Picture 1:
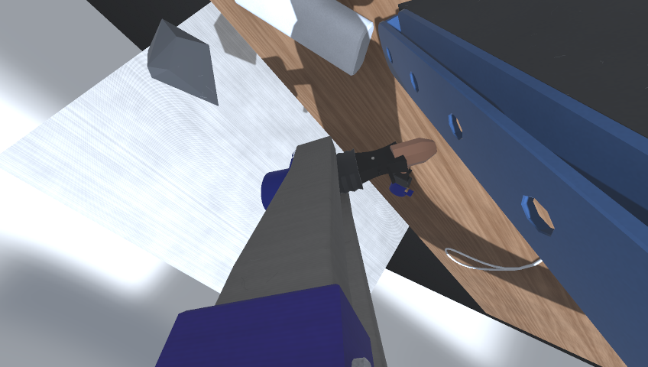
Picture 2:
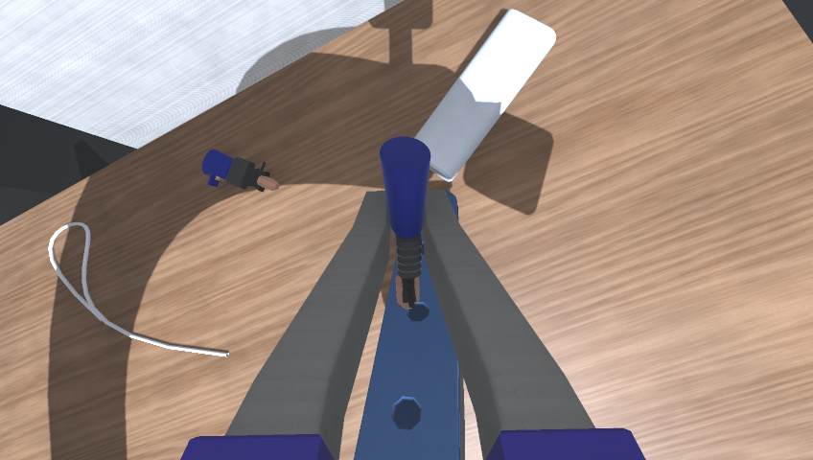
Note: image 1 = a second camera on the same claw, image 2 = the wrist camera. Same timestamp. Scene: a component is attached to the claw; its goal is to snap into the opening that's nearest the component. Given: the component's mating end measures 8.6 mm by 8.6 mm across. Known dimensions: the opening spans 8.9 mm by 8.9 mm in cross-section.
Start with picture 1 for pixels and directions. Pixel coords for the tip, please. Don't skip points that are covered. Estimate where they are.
(434, 146)

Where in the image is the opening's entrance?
(455, 126)

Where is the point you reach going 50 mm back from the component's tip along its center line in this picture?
(303, 182)

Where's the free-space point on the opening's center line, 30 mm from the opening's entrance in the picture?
(373, 161)

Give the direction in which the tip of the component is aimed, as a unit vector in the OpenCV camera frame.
[0.95, -0.25, -0.19]

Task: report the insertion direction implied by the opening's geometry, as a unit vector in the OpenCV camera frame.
[0.90, -0.37, -0.24]

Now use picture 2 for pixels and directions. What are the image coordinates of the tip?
(407, 304)

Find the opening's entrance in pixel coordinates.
(417, 311)

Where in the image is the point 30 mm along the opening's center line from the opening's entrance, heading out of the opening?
(407, 263)

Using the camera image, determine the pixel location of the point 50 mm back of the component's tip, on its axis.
(405, 198)

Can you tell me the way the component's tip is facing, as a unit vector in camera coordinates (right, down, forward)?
[0.01, 0.78, 0.63]

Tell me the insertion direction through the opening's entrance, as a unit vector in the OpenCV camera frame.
[0.15, 0.75, 0.64]

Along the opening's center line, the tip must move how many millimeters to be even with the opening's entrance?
8.5 mm

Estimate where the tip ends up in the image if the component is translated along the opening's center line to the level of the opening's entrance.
(410, 316)

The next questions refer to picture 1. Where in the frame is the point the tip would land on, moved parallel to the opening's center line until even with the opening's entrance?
(459, 136)

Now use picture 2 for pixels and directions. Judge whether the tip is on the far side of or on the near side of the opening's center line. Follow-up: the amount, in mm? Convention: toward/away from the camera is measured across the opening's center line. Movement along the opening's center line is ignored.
Near side, 1.6 mm
